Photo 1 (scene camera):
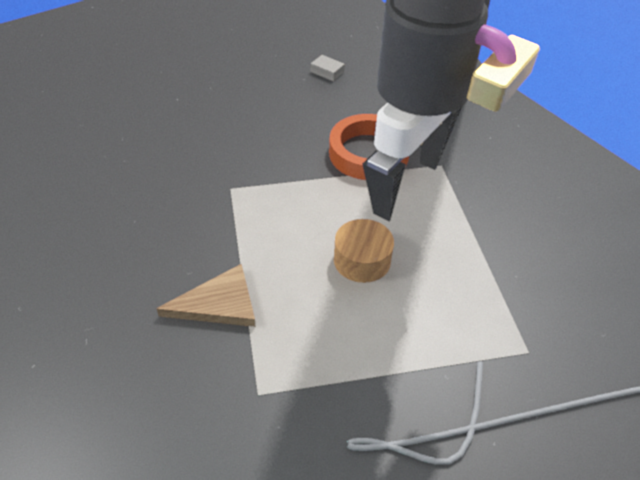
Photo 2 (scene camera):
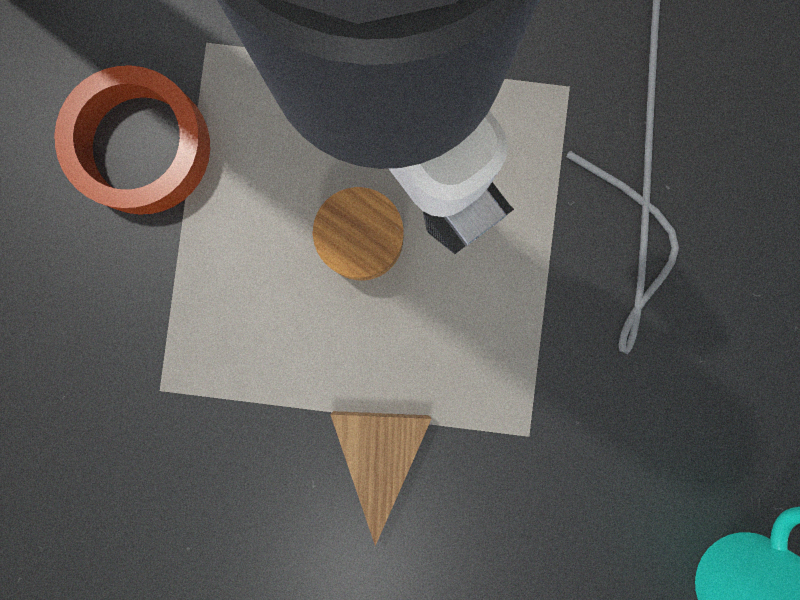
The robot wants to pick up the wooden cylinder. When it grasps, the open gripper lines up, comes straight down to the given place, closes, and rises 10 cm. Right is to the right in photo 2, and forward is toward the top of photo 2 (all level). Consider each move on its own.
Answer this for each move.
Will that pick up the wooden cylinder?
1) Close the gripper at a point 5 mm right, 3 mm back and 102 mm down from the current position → No.
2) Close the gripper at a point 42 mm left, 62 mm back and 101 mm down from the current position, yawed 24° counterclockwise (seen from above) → No.
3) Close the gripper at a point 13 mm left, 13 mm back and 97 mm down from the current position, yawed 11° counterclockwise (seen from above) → Yes.
